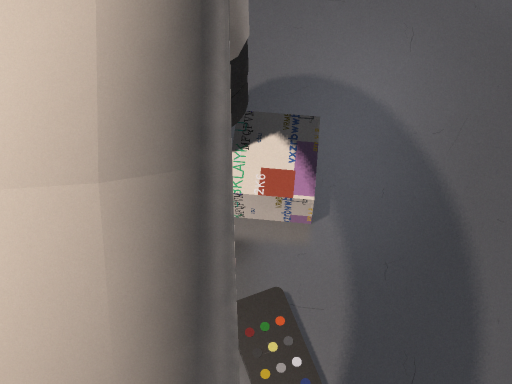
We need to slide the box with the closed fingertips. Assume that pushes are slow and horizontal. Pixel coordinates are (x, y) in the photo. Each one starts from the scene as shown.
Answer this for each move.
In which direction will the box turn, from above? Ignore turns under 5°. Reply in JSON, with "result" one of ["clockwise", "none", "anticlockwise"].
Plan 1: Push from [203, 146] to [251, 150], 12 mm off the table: {"result": "clockwise"}
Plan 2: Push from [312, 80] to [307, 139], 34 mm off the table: {"result": "clockwise"}
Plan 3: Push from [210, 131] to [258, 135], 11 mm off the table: {"result": "clockwise"}
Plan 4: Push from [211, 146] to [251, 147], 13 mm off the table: {"result": "clockwise"}
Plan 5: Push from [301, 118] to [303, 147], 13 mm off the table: {"result": "clockwise"}
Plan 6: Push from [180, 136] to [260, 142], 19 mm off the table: {"result": "clockwise"}
